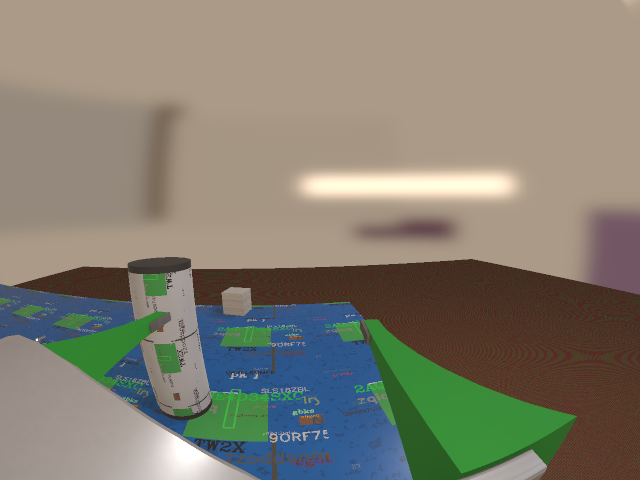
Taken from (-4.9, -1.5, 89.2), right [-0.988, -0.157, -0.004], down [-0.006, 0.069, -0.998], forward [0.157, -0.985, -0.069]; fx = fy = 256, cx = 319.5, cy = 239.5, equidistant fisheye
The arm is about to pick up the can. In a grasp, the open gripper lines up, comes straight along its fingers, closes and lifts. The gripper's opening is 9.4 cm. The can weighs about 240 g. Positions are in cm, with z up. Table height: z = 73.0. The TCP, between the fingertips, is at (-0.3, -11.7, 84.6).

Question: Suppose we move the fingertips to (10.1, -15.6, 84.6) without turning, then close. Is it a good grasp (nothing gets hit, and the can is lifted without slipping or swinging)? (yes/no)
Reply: yes
